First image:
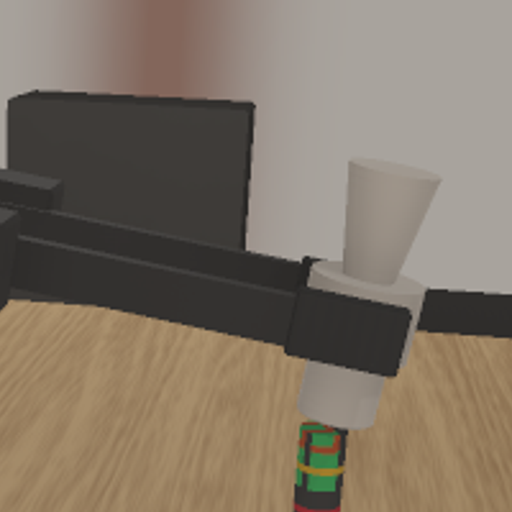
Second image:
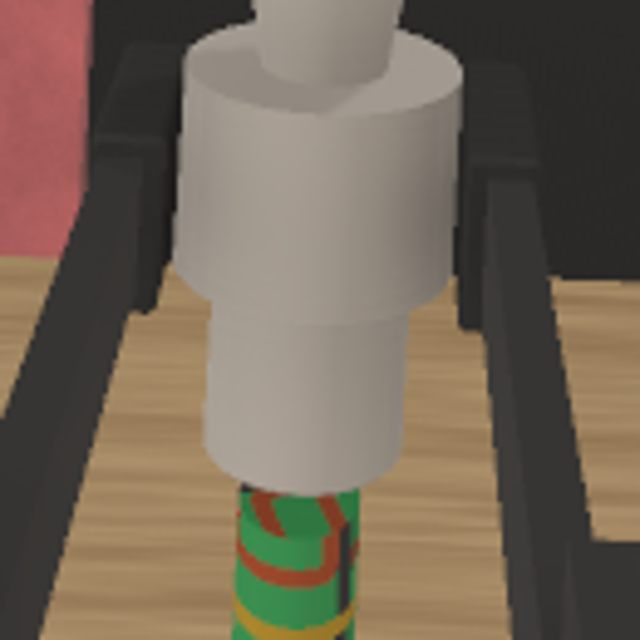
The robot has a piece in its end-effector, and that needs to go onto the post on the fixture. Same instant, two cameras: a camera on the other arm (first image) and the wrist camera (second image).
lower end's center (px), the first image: (334, 415)
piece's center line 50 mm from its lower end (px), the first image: (394, 173)
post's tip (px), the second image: (299, 495)
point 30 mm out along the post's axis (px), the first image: (337, 284)
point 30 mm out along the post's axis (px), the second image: (315, 125)
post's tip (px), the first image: (323, 428)
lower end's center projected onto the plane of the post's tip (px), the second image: (301, 479)
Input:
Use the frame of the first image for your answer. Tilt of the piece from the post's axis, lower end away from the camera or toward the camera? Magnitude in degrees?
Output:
away, 0.5 deg
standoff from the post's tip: 0.0030 m
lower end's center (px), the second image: (302, 443)
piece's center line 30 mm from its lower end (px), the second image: (324, 55)
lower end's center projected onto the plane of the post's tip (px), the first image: (333, 428)
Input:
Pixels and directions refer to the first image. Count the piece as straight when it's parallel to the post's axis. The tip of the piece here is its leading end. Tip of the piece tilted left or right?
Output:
Left
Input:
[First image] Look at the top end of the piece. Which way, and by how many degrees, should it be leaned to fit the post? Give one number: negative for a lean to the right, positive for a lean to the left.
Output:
+7.9°
